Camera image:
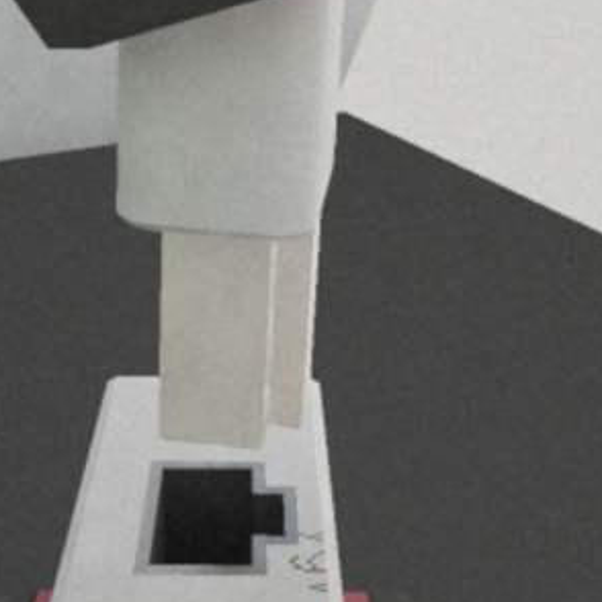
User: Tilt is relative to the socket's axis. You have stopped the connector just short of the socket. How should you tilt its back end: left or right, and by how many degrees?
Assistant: Left, 2°
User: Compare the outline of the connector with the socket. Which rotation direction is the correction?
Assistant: Counterclockwise
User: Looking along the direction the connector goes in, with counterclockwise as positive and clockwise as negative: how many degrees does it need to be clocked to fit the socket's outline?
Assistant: 8°
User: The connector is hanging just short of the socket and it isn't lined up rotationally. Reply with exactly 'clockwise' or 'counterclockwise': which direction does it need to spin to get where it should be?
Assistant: counterclockwise
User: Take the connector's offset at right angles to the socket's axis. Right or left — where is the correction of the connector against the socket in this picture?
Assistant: Left
